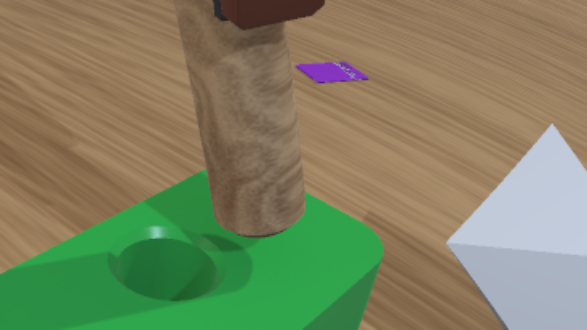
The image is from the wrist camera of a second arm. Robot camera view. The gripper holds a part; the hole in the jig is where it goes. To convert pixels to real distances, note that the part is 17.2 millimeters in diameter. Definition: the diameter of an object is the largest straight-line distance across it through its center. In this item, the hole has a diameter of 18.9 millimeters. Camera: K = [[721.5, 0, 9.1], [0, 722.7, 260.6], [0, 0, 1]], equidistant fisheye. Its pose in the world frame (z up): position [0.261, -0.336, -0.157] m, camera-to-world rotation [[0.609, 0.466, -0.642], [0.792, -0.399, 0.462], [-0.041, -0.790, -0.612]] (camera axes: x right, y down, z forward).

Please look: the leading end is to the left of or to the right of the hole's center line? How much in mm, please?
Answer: Right, 15.8 mm
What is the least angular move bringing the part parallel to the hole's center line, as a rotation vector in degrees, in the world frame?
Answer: [-9, 12, 0]
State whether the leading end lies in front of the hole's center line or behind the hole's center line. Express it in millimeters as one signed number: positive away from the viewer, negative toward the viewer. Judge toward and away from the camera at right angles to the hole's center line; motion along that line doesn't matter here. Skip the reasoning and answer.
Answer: 7.7
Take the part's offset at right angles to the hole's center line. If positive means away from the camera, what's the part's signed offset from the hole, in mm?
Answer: +7.7 mm
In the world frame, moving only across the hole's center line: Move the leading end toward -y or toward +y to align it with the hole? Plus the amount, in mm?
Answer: -y, 15.2 mm
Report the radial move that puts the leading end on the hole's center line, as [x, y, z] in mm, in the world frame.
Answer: [-8.8, -15.2, 0.0]
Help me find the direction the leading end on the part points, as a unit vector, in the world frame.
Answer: [0.20, 0.16, -0.97]
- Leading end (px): [260, 217]
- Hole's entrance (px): [167, 261]
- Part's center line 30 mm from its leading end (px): [239, 65]
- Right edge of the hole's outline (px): [218, 269]
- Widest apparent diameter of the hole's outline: 102 px
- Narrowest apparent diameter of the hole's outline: 63 px
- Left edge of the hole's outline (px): [117, 253]
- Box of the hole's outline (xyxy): [116, 231, 218, 294]
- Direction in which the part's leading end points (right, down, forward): [0.29, 0.79, 0.54]
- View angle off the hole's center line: 53°
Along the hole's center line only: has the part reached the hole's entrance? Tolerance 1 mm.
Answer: No
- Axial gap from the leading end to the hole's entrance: 7.7 mm
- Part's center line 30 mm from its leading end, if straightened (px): [285, 64]
